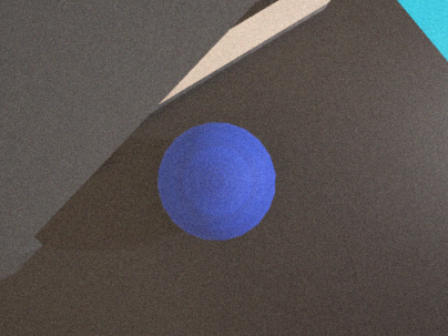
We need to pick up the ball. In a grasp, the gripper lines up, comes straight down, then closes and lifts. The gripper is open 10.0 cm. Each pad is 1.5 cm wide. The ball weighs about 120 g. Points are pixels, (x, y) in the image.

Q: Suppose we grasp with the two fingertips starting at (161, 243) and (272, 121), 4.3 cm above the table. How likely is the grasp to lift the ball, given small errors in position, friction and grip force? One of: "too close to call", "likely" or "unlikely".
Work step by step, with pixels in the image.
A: Way in: clear.
The fingers overlap it by 3.0 cm from their tips.
Width at the pads: 7.0 cm
Once gripped, the pads press on it about 10° from head-on.
Weight: about 120 g
Center of mass: (216, 180), 0.1 cm horizontally from the middle of where it's gripped
The pads can hold that.
Answer: likely
